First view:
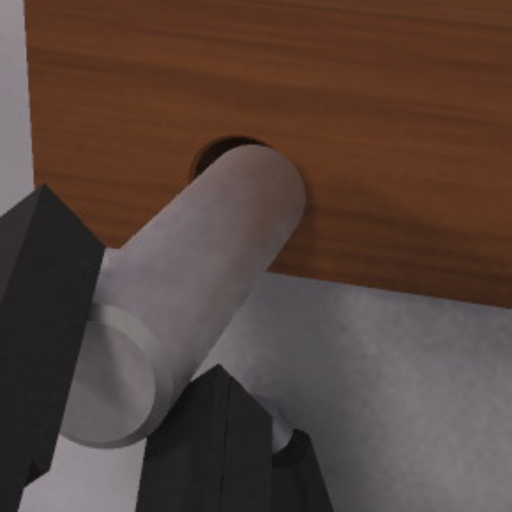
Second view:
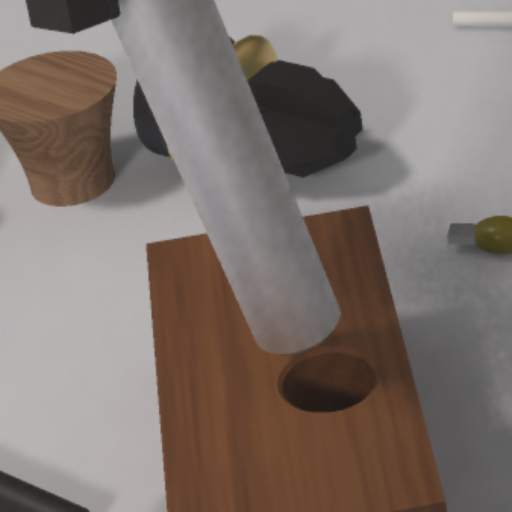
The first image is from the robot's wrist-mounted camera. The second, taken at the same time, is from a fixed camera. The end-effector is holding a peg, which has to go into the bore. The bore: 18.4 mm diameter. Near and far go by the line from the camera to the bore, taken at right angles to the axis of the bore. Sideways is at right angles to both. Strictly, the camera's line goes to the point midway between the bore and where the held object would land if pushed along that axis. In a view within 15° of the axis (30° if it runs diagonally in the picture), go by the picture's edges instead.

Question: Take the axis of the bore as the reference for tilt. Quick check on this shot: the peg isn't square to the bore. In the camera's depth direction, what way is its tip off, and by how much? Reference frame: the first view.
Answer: Away from the camera, 11°

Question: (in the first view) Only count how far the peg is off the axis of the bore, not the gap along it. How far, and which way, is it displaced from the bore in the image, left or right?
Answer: 2.6 mm right

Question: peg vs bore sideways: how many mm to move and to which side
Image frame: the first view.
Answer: 2.6 mm, left

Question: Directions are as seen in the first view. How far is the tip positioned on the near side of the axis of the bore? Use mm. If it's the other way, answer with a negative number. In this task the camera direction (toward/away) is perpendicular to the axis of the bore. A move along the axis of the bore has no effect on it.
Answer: 5.5

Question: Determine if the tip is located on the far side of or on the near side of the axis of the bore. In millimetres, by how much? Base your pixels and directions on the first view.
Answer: near side, 5.5 mm

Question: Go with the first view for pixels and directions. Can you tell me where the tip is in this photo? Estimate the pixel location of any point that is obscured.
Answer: [256, 194]

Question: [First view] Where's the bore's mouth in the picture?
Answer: [242, 187]

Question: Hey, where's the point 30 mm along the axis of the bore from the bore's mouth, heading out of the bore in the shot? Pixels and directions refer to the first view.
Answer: [194, 265]

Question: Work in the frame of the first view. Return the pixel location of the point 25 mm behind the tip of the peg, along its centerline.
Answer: [222, 232]

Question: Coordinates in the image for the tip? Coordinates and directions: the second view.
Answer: [300, 330]

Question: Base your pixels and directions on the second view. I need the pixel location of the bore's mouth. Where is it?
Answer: [328, 378]

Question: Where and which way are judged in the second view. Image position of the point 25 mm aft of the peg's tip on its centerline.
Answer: [256, 228]

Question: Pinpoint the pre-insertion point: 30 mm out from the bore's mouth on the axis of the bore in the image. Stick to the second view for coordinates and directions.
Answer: [308, 254]

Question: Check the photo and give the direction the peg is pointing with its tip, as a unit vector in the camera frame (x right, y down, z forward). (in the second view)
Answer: [0.31, 0.74, 0.59]

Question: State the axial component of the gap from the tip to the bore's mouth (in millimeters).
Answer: 9.4 mm

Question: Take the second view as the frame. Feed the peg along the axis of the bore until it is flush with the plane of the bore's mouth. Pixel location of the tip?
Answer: [306, 367]

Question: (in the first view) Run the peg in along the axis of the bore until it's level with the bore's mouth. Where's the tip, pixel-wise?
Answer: [269, 171]

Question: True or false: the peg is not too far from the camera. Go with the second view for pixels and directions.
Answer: False

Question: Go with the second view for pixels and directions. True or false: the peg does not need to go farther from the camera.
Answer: True
